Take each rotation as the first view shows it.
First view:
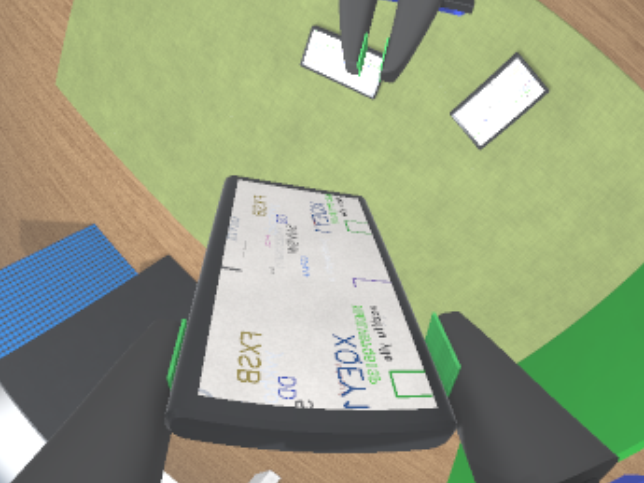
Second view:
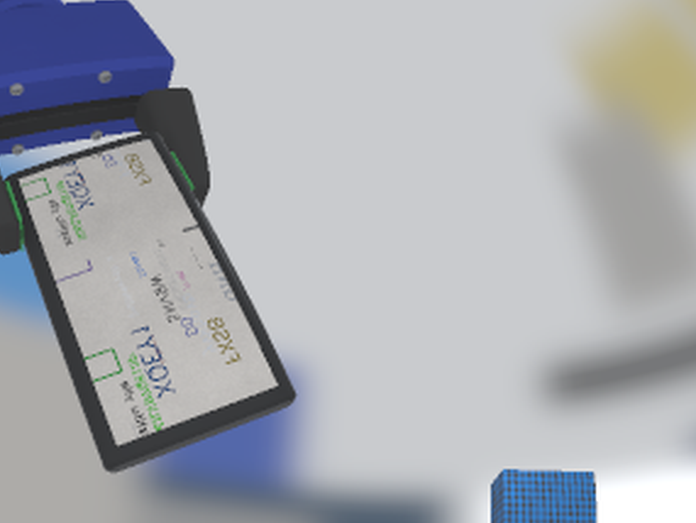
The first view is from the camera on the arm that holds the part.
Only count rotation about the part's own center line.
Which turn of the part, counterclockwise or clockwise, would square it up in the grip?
counterclockwise
